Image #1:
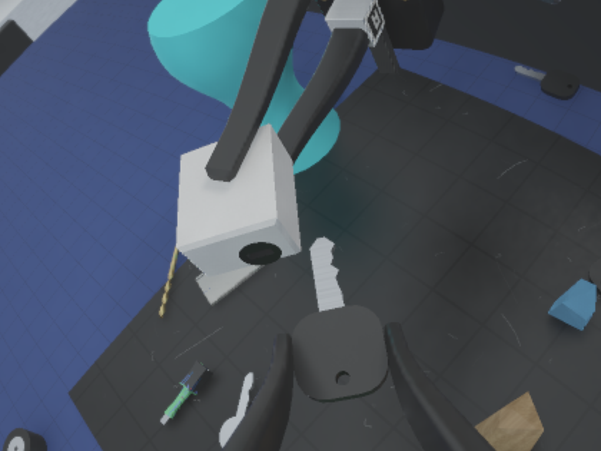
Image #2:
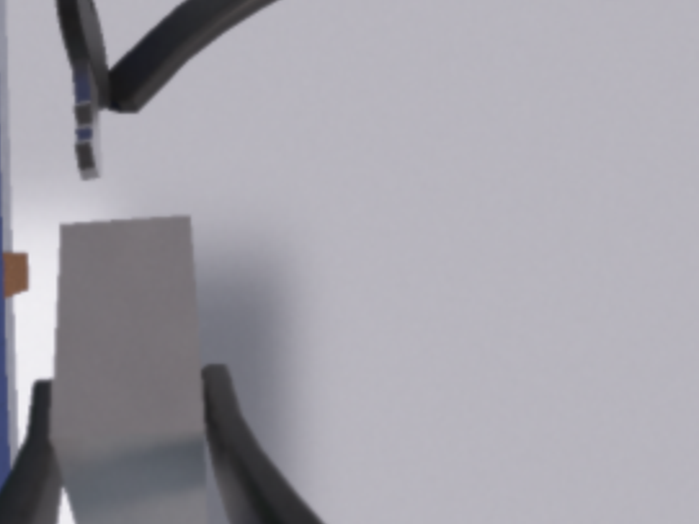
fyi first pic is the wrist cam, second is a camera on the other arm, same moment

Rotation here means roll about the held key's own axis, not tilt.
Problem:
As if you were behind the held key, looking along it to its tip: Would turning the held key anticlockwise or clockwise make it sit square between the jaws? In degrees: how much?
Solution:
7 degrees clockwise
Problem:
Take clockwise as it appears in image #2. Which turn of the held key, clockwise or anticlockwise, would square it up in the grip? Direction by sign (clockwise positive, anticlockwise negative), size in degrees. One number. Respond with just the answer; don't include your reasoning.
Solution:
-7
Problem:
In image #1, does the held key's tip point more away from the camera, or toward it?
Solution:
Away
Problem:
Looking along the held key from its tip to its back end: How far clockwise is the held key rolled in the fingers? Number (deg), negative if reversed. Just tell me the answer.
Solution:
7
